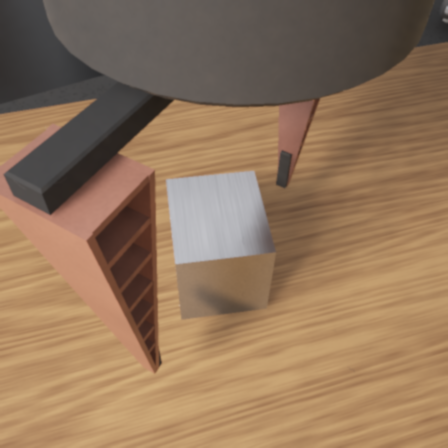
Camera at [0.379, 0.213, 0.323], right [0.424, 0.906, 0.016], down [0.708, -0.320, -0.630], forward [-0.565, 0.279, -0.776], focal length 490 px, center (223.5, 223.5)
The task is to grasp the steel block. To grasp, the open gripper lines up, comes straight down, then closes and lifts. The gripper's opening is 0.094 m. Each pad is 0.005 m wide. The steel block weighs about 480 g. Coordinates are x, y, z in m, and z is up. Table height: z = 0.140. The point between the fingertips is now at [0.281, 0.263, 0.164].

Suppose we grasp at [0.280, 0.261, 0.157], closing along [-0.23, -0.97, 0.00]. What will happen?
It's held firmly, and lifts cleanly.
